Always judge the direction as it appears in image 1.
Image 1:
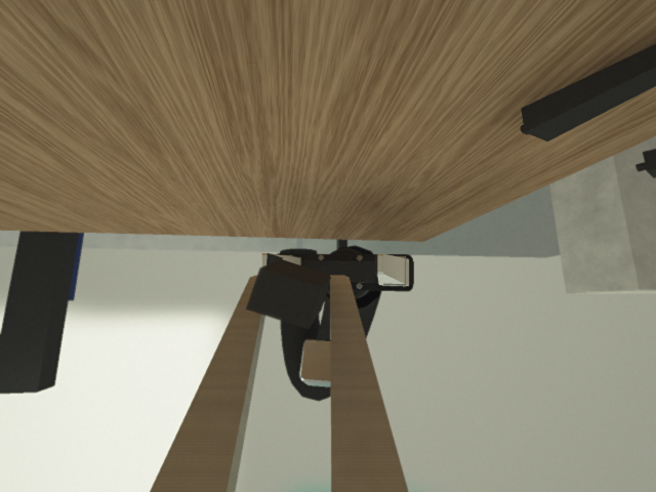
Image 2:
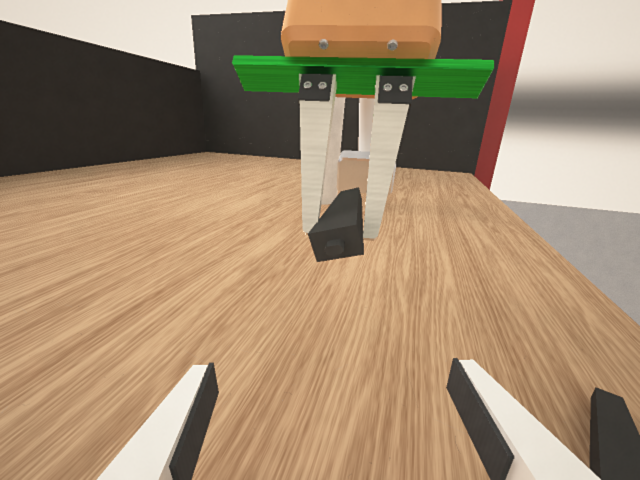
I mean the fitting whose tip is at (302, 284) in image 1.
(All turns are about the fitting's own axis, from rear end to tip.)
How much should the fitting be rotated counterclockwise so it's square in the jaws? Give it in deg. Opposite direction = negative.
18
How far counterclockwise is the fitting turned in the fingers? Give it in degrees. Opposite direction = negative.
-18
